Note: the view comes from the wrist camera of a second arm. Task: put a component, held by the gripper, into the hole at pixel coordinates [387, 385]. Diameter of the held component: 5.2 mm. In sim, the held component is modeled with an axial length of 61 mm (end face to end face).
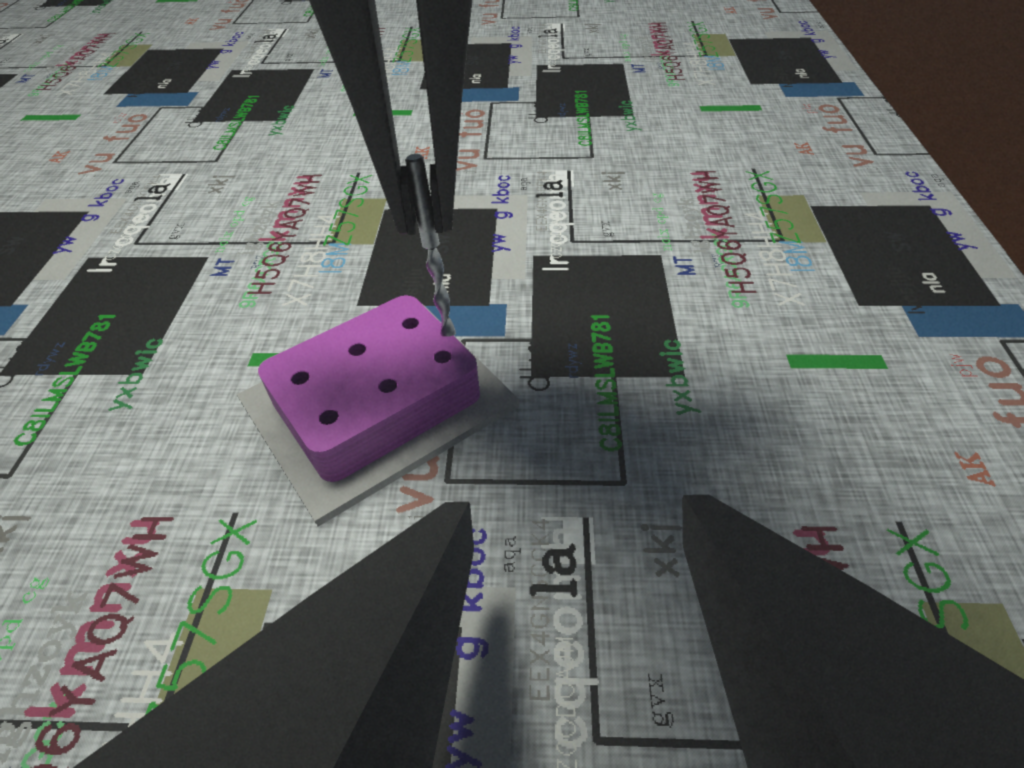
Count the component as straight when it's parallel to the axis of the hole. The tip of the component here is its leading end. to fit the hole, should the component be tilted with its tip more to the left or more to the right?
left

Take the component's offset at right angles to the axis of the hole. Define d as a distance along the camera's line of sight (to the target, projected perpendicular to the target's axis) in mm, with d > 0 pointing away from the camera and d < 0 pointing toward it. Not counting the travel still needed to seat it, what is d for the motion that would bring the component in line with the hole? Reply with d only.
-9

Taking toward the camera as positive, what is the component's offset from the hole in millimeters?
-9 mm

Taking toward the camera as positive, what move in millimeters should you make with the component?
9 mm

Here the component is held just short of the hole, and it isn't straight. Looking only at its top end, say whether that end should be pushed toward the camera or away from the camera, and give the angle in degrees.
Toward the camera, 7°

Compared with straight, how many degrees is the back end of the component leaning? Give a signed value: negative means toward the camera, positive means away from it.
+7°

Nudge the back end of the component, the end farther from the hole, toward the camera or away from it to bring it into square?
Toward the camera

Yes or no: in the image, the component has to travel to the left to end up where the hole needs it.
Yes

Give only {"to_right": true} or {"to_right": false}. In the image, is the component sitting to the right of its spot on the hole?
{"to_right": true}

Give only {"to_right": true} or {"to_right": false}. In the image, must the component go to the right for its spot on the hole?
{"to_right": false}
